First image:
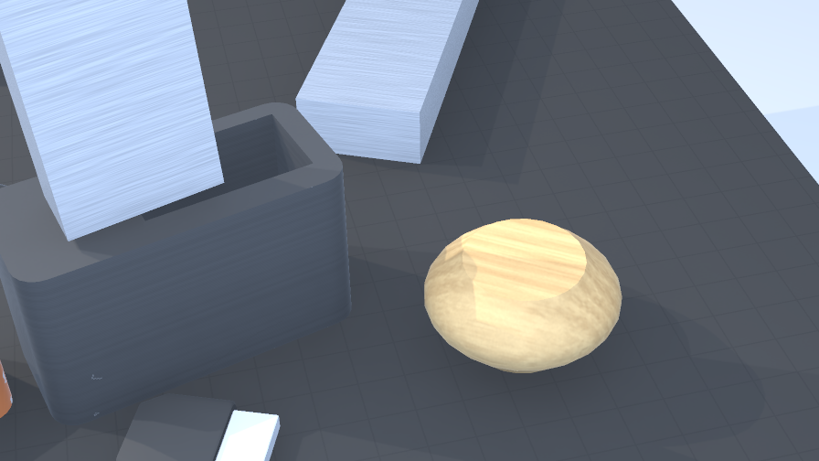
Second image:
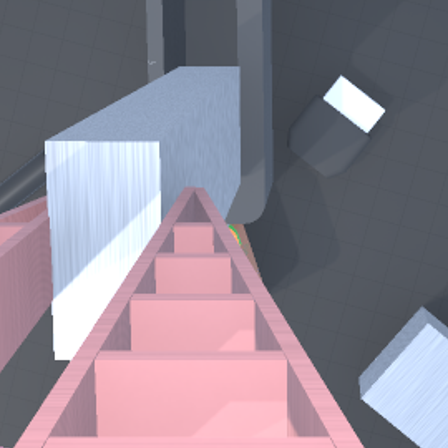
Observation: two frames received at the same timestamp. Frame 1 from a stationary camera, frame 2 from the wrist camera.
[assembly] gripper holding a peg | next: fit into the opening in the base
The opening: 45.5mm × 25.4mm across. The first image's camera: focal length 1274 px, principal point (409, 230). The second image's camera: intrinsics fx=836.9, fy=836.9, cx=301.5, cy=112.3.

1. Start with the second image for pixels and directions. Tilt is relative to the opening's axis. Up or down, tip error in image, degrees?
Up 3°
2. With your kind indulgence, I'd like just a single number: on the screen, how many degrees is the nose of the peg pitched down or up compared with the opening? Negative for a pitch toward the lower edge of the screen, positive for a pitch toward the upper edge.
+3°
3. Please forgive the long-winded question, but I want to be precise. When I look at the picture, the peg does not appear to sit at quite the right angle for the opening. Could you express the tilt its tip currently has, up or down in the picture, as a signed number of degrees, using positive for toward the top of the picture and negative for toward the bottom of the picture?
+3°
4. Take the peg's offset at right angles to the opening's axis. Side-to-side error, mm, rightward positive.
3.7 mm
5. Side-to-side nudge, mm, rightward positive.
-3.7 mm
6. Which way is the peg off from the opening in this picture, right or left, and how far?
Right, 3.7 mm
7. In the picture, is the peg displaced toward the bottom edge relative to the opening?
Yes
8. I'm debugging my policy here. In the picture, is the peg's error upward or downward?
Downward
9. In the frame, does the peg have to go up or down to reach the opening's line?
It has to go up in the frame.
